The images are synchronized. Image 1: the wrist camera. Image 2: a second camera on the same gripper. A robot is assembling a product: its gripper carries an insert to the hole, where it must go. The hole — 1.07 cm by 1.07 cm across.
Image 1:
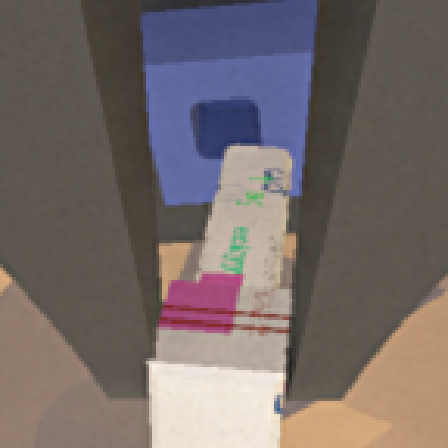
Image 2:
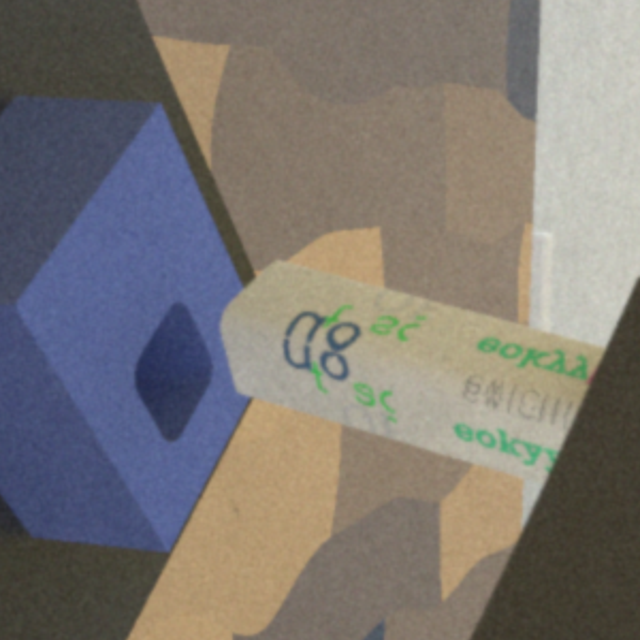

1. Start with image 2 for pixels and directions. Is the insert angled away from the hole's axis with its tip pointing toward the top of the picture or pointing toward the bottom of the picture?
up
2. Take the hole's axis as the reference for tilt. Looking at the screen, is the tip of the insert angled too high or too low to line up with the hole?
Too high
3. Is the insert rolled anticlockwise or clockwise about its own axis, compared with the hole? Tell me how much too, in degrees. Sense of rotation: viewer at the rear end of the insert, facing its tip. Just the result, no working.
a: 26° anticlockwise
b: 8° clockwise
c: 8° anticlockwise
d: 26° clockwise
b
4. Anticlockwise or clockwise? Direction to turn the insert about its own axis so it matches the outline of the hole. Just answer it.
anticlockwise
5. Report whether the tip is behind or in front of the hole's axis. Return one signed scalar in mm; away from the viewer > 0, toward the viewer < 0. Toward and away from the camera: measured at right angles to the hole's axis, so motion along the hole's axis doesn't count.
-2.0
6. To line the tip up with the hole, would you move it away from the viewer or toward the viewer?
away
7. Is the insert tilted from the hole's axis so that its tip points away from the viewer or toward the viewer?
away
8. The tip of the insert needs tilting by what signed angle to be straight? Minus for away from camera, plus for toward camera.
+5°
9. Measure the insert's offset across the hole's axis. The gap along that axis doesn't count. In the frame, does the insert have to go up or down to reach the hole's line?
It has to go down in the frame.
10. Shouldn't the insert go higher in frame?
No
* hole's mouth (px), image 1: (226,129)
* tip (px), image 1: (257,178)
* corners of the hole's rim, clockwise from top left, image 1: (187,102), (257,96), (264,155), (197,160)
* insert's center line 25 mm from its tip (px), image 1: (240,272)
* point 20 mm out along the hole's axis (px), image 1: (222,216)
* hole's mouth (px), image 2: (175,372)
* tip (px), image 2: (261,327)
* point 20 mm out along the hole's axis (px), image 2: (376,389)
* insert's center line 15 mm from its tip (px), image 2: (407,368)
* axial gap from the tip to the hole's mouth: 9.3 mm
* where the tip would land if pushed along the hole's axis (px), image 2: (167,319)
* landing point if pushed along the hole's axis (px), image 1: (258,139)
